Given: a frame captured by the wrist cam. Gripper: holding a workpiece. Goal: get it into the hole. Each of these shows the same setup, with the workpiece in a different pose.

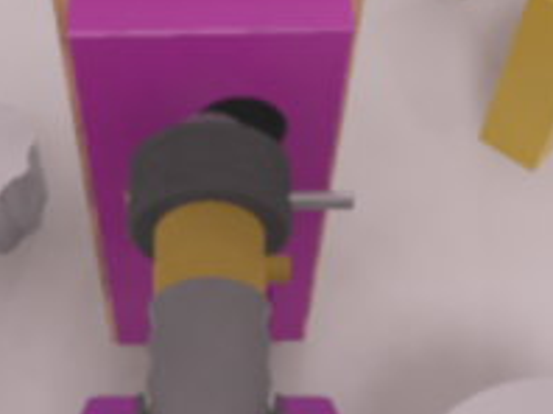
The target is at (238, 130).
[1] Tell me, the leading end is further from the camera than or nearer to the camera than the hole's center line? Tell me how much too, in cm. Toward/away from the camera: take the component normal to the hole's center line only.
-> 0.08 cm further
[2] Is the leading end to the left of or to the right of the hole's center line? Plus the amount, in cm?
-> 0.44 cm left
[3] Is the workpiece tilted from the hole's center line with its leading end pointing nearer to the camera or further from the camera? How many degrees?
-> 1 degree further
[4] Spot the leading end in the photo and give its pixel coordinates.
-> (209, 137)
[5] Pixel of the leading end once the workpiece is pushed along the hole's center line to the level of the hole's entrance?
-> (209, 135)

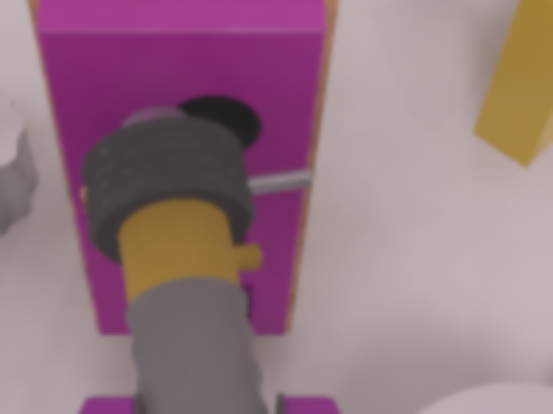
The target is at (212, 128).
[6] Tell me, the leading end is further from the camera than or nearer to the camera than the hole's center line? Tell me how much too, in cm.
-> 0.04 cm nearer
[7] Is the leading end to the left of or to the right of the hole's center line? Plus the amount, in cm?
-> 0.83 cm left
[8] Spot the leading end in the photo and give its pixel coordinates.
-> (156, 130)
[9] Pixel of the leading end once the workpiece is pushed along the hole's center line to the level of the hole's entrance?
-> (156, 125)

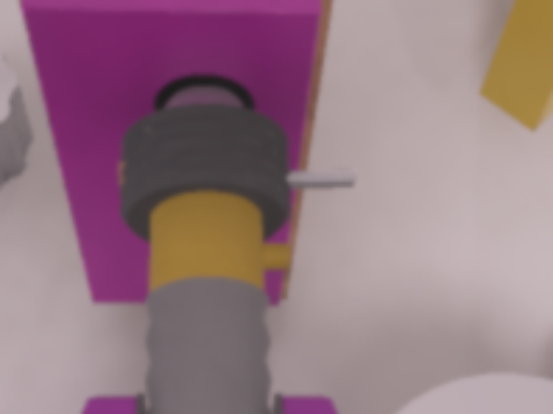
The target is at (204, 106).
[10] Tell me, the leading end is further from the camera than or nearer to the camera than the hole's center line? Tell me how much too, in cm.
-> 0.00 cm
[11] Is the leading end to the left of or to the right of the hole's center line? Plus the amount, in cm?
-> 0.00 cm
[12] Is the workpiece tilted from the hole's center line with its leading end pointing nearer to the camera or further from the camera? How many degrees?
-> 2 degrees nearer
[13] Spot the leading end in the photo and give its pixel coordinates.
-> (204, 108)
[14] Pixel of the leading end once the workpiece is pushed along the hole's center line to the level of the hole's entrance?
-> (204, 106)

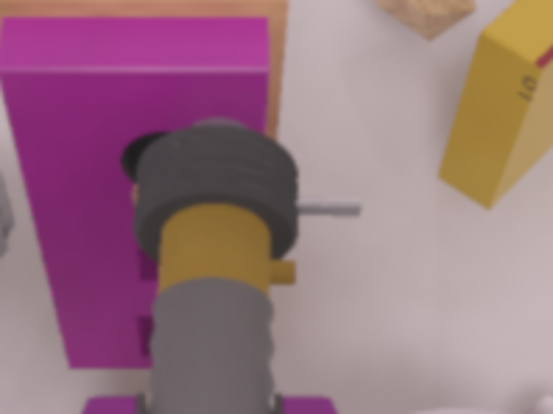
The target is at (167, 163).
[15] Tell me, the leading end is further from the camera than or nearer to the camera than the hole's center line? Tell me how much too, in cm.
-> 0.52 cm nearer
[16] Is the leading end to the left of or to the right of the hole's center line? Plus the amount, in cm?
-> 0.78 cm right
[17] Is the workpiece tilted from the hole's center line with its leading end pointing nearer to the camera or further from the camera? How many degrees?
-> 1 degree further
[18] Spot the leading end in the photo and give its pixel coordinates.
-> (218, 142)
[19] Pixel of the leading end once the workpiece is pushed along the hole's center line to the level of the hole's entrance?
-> (218, 141)

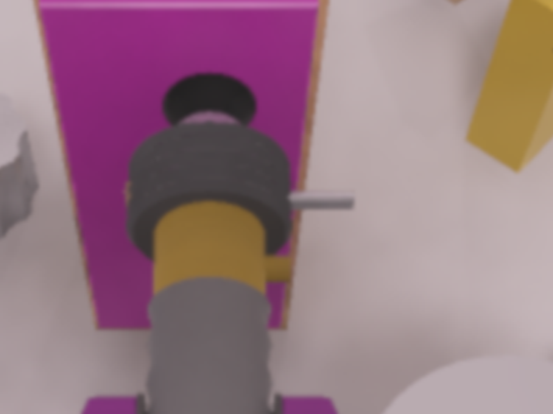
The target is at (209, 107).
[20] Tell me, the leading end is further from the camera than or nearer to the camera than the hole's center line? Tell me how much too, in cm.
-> 0.00 cm
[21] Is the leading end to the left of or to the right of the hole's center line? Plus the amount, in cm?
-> 0.00 cm
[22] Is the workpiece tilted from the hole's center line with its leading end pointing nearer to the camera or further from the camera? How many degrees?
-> 0 degrees
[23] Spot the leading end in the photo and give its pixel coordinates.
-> (209, 137)
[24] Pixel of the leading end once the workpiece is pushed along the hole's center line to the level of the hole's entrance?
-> (209, 107)

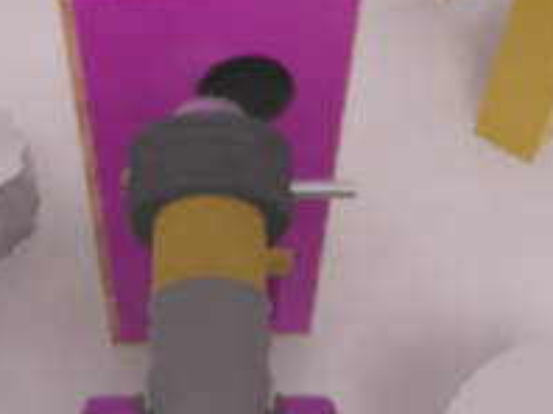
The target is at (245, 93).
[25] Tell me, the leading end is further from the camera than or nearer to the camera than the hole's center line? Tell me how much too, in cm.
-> 0.24 cm further
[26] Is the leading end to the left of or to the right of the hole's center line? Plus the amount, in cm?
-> 0.56 cm left
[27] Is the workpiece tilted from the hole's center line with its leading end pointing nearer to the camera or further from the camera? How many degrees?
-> 6 degrees nearer
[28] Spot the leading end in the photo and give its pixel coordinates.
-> (209, 120)
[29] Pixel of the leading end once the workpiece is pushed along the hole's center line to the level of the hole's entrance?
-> (208, 109)

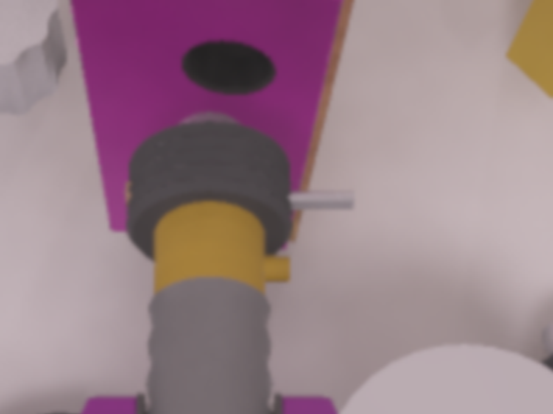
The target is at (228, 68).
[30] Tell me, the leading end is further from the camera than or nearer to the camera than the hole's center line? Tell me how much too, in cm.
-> 0.02 cm further
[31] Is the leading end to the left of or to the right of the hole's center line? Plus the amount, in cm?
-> 0.16 cm left
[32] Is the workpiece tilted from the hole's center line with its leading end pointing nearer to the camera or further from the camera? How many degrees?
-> 12 degrees further
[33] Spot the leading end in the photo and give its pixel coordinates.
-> (209, 137)
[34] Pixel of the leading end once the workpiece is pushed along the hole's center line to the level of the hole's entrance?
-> (218, 68)

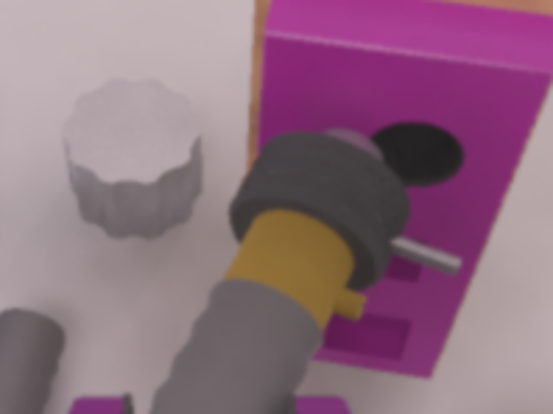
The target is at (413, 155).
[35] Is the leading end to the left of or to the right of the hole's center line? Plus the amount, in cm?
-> 0.92 cm left
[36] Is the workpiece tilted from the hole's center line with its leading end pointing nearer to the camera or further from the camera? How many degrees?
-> 0 degrees
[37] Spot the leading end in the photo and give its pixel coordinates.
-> (349, 155)
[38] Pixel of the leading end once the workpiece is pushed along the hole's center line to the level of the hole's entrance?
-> (350, 146)
